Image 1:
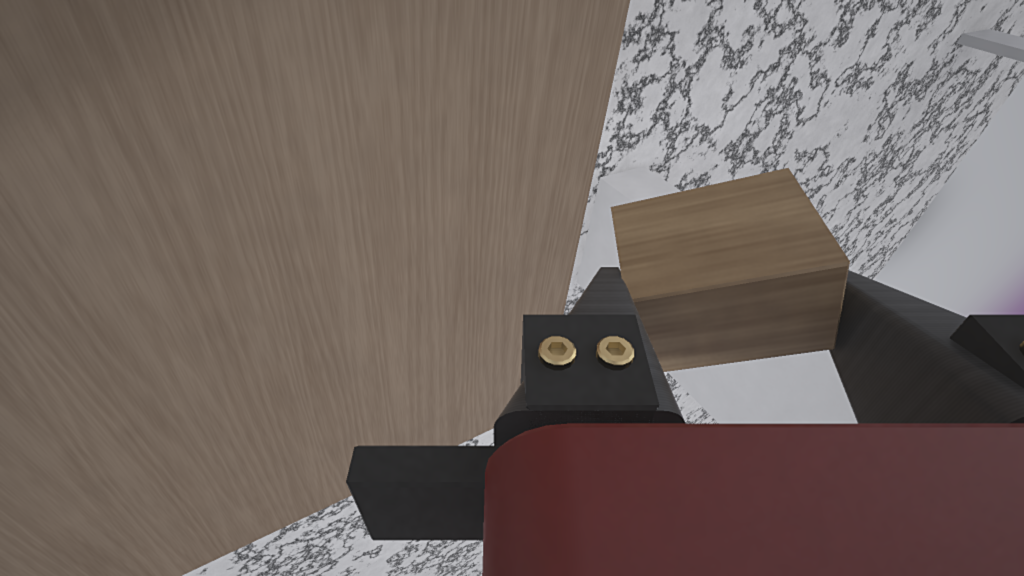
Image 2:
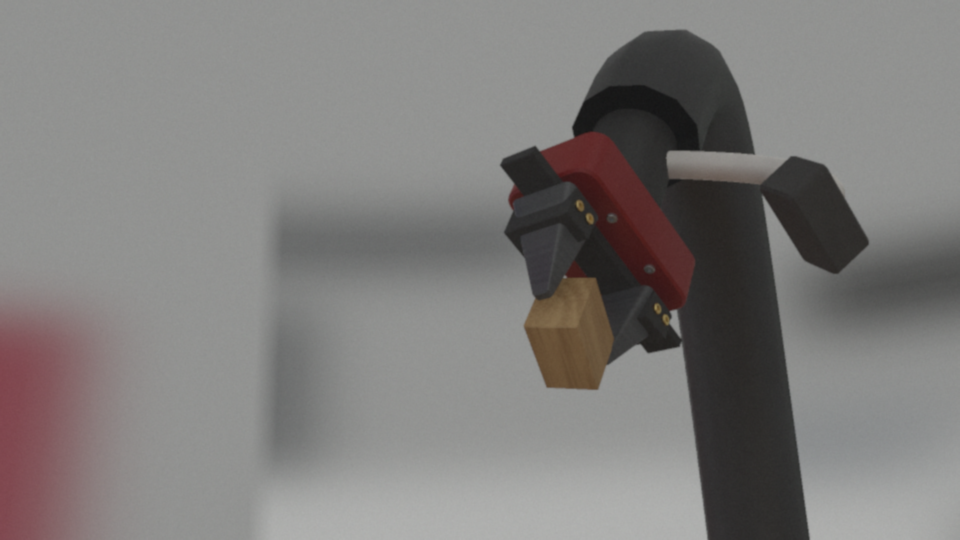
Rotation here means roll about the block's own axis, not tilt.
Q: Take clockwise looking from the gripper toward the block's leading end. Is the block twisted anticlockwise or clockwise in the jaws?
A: anticlockwise
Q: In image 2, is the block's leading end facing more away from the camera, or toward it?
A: toward
